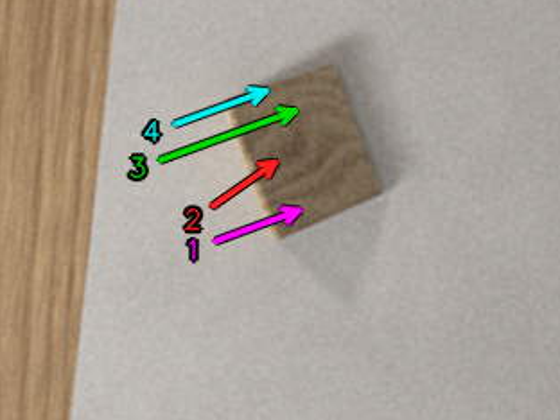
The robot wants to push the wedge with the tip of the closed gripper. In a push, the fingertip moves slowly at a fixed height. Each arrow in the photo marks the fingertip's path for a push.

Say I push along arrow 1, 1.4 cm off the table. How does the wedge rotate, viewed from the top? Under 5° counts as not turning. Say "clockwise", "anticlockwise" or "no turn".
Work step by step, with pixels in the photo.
The push goes from [216, 240] to [298, 210].
In the photo, it goes mostly right.
The center of mass is at [288, 154].
The push's line passes below the center of mass.
Pushing right, below the center of mass, turns it counterclockwise.
Answer: anticlockwise
